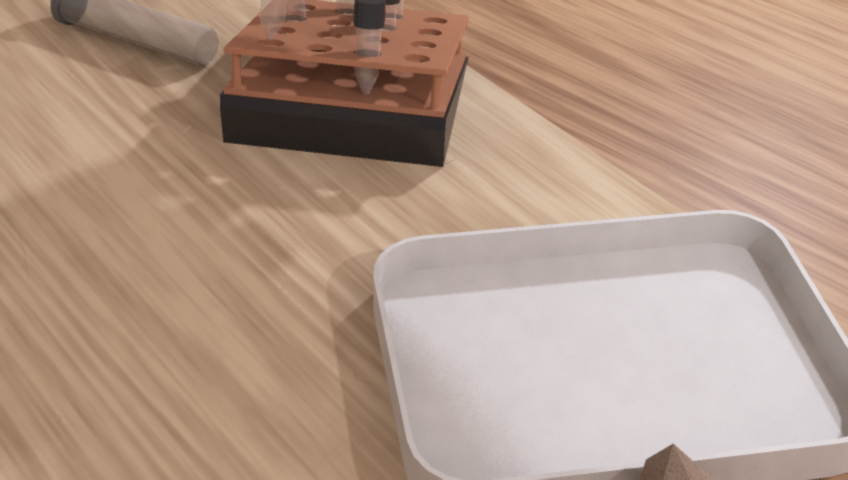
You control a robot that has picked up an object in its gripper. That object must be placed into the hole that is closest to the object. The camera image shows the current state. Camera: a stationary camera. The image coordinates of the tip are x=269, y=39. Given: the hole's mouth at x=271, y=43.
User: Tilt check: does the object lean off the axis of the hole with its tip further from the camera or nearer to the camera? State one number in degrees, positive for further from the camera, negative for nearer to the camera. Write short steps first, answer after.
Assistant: If it were straight, the object would be seen about 74° from end-on
It's seen about 69° from end-on
Its back end leans 74 - 69 = 5° nearer to the camera, so its tip points further from the camera
Answer: +5
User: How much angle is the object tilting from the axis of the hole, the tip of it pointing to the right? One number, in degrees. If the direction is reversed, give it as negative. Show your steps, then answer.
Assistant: Tip at x=269, y=39
20 mm back along its center line: x=273, y=4
If it were straight, that would be at x=269, y=3
The difference has a component of 3.7 px to the right
At about 1.87 px/mm, that's 3.7 / 1.87 = 2.0 mm
Its back end leans asin(2.0 / 20) = 6° that way, so its tip points to the left
Answer: -6
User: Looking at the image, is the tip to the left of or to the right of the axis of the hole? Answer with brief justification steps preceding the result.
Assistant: Tip at x=269, y=39, hole at x=271, y=43
Gap along the axis ≈ 2.5 mm
Pushed straight in, it lands at x=269, y=43
Its miss has a component of 1.7 px to the left
Scale that way ≈ 1.84 px/mm
Offset = 1.7 / 1.84 = 0.9 mm
Answer: left
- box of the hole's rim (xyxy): [257, 39, 284, 46]
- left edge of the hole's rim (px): x=257, y=42
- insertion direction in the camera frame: [-0.07, 0.91, 0.42]
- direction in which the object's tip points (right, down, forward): [-0.18, 0.86, 0.48]
